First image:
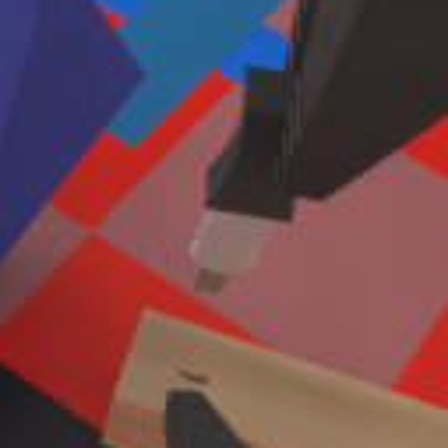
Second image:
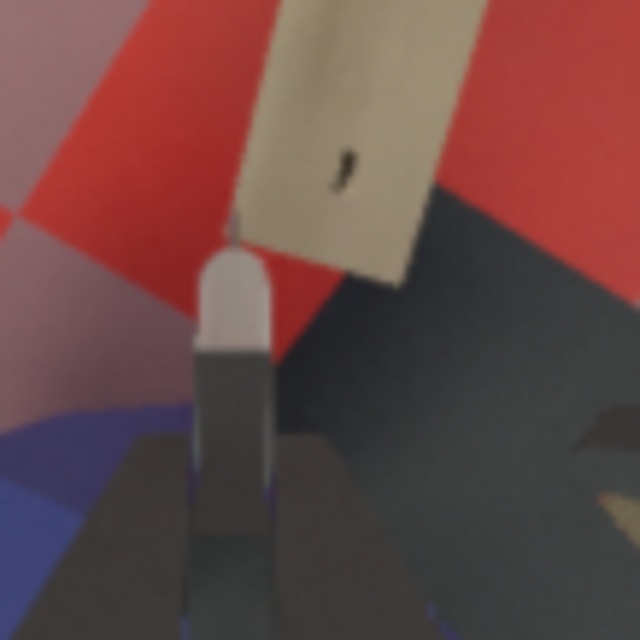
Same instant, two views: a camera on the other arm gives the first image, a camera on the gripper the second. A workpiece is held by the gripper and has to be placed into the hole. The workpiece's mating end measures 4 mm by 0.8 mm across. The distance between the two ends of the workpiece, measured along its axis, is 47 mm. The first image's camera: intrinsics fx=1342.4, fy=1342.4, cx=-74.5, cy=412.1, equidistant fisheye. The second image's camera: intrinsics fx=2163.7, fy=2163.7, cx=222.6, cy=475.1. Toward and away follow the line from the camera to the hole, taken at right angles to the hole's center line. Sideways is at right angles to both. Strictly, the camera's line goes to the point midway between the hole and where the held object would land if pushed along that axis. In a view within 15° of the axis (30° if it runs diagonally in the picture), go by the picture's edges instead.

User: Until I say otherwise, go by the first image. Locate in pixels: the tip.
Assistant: (206, 289)
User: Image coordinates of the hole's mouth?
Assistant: (193, 376)
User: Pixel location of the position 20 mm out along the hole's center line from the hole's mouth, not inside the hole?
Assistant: (223, 292)
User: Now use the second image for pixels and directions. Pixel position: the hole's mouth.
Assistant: (344, 172)
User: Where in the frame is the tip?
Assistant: (235, 229)
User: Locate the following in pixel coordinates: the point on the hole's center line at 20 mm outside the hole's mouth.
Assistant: (308, 298)
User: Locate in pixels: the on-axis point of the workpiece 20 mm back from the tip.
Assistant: (233, 365)
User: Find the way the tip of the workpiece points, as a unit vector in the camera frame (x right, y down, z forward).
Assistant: [0.01, -0.61, 0.79]
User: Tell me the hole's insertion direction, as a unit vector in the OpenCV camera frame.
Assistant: [0.19, -0.61, 0.77]
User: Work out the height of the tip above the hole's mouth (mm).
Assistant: 10.1
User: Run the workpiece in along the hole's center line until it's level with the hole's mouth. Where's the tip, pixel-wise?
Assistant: (256, 168)
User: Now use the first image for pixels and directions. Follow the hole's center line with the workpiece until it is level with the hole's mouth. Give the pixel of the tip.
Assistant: (192, 331)
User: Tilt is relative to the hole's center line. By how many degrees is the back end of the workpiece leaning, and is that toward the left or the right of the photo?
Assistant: 3°, toward the right.
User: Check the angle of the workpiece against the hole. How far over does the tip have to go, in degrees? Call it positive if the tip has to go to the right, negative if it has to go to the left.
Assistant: +3°
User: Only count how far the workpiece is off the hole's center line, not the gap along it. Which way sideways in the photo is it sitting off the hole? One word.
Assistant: left
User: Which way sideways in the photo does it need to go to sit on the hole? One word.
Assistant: right
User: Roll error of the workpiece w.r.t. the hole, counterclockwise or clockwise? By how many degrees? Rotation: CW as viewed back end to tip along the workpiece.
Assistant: Hard to tell from this view: probably between 0 degrees and 30 degrees counterclockwise. A closer look or another angle would help.
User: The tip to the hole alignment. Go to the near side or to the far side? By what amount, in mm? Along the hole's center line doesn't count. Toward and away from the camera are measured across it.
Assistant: 7.5 mm to the near side
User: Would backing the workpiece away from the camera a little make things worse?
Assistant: Yes
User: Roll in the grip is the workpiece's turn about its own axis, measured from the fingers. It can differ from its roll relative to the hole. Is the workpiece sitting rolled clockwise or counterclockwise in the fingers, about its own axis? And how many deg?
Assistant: Can't tell exactly from this view: somewhere between 4 degrees clockwise and 27 degrees counterclockwise. I'd look again from closer, or from another side.
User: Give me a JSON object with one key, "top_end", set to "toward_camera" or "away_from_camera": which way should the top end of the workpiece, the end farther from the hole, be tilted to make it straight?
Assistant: {"top_end": "away_from_camera"}
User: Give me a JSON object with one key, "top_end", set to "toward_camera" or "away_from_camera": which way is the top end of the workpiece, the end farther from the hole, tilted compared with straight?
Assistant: {"top_end": "toward_camera"}
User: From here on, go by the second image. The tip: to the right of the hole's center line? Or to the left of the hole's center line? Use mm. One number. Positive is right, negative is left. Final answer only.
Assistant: -7.4
